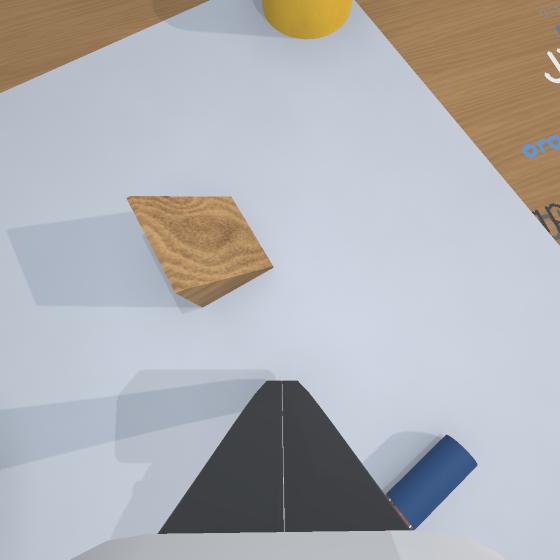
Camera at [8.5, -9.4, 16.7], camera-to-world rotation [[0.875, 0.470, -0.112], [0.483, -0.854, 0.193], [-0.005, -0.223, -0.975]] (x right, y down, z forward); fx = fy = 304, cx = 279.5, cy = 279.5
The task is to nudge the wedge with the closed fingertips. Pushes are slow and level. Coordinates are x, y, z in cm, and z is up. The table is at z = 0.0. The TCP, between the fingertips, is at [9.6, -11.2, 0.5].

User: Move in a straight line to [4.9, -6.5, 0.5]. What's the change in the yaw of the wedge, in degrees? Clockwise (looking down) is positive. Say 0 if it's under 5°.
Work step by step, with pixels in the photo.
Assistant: The push goes from [282, 391] to [249, 269].
In the photo, it goes mostly up.
The center of mass is at [200, 247]. Projected to the push's height, it's at [205, 253].
The push's line passes right of the center of mass.
Pushing up, right of the center of mass, turns it counterclockwise.
Answer: -15
